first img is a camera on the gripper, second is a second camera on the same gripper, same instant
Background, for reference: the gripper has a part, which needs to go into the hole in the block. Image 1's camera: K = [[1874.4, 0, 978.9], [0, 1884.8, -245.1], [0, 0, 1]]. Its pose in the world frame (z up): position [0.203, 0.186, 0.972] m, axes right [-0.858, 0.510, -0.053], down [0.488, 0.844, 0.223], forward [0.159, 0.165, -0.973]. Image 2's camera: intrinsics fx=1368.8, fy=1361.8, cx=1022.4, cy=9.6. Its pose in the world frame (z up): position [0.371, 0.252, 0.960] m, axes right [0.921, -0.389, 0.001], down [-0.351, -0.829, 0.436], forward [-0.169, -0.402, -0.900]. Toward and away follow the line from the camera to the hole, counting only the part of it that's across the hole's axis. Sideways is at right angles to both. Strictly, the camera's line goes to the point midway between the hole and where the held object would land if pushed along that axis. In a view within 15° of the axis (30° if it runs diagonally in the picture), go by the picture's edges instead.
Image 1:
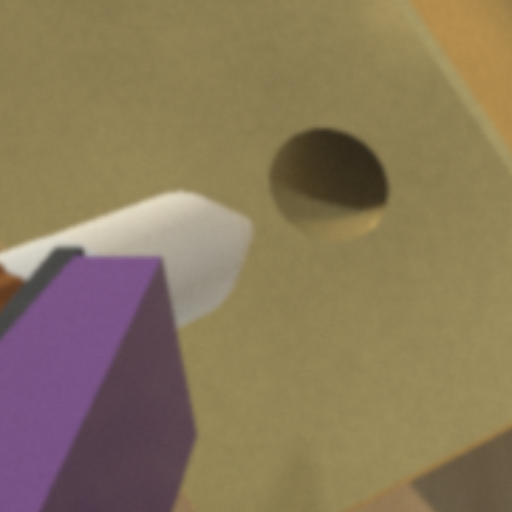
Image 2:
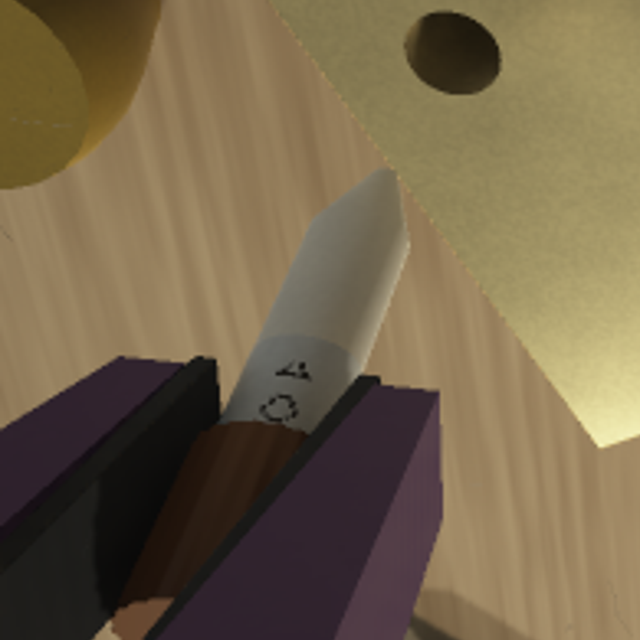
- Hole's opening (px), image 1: (328, 184)
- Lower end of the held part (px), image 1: (239, 230)
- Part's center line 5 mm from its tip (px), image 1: (202, 246)
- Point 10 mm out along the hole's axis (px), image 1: (277, 243)
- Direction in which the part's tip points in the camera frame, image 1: [0.13, 0.03, 0.99]
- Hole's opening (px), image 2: (452, 54)
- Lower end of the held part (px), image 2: (386, 175)
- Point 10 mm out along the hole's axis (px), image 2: (414, 101)
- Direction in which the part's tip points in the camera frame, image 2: [-0.04, -0.65, 0.76]
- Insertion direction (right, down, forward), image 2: [0.00, -0.44, 0.90]
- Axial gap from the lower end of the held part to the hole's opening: 1.66 cm
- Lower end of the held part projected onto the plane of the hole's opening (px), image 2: (451, 90)
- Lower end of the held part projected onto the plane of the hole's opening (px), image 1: (328, 134)

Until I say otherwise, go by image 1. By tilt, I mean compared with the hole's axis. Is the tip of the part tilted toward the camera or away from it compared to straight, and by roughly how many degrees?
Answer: Away from the camera, 8°

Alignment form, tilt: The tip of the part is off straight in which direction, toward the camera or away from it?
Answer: The tip is off straight by 8° away from the camera.

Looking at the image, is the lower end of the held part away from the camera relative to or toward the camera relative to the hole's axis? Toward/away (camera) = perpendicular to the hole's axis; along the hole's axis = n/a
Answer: Toward

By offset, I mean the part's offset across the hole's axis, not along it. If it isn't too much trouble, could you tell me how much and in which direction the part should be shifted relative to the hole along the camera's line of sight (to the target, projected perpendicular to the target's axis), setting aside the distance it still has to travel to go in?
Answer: 3.5 mm away from the camera

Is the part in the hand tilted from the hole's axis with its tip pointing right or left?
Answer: Right

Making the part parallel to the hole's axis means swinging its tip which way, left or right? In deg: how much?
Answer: Left, 13°

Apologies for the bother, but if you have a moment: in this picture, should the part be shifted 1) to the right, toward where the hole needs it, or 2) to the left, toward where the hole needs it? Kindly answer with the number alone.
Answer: 1

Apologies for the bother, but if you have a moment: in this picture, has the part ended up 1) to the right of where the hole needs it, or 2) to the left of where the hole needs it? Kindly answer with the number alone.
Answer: 2

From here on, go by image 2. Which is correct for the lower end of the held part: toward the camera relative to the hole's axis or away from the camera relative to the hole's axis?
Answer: Away

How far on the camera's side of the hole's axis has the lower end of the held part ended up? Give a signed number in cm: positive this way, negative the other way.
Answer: -0.39
